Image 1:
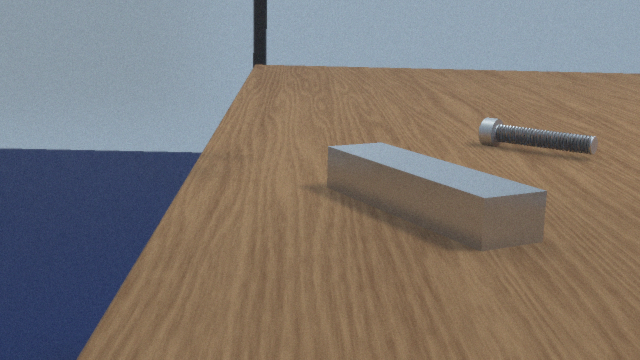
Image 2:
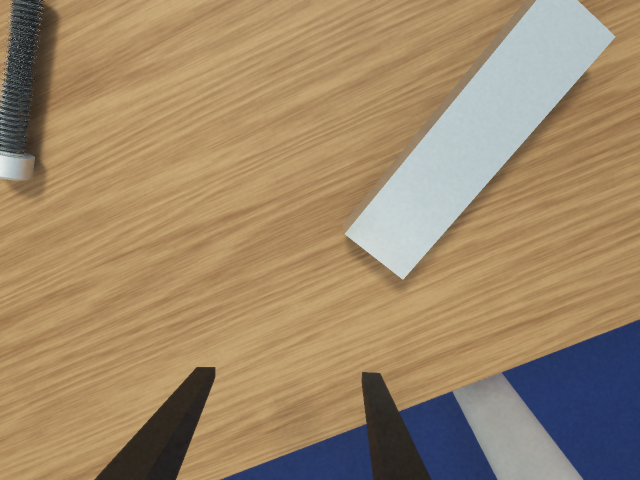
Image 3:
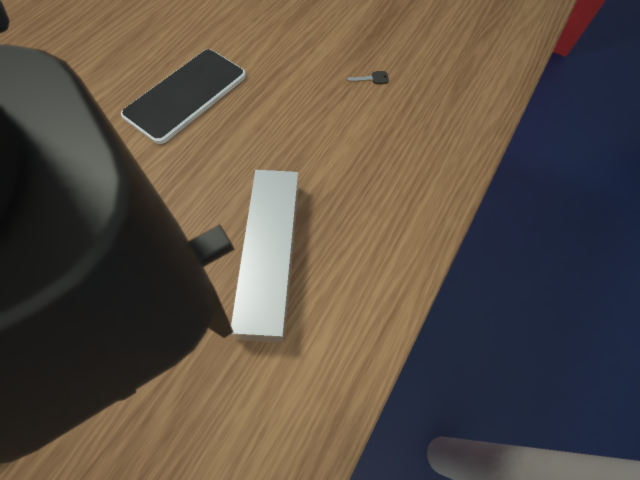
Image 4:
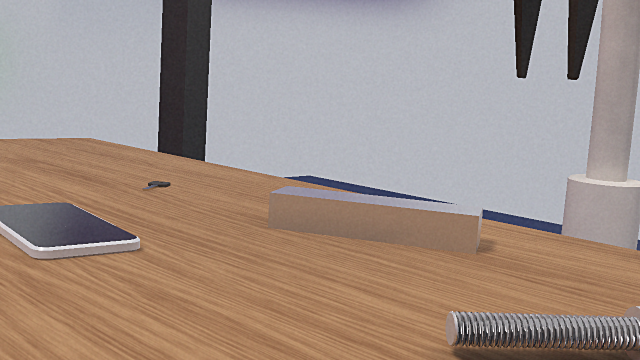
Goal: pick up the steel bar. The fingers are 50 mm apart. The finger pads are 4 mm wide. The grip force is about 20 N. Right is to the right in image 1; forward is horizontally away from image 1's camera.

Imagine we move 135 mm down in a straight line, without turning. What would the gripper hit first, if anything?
The table
